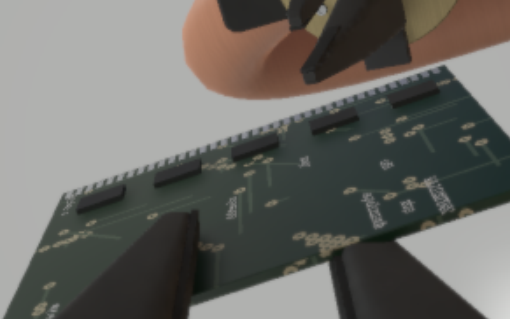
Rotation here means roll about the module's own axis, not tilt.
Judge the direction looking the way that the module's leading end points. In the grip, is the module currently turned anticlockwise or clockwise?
anticlockwise

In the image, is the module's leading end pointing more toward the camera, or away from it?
away
